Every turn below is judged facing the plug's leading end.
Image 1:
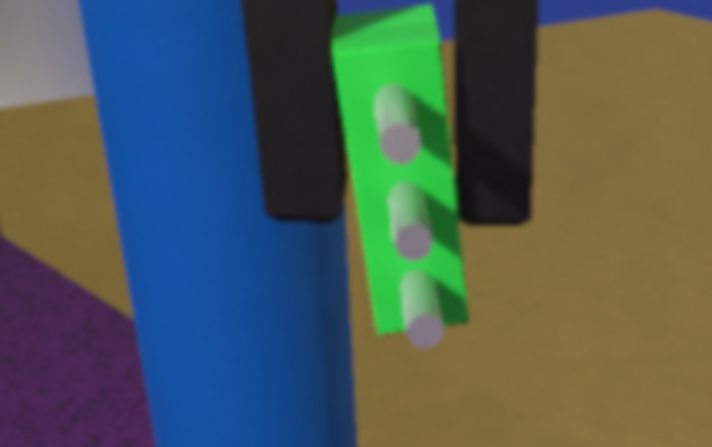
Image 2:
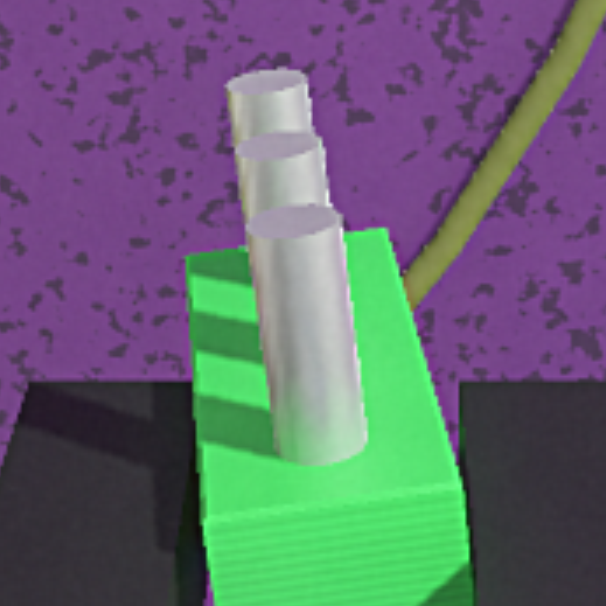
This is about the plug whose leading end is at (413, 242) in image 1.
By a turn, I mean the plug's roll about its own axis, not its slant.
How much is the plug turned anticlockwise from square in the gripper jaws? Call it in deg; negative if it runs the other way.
6
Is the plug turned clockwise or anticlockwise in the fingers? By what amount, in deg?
6° anticlockwise
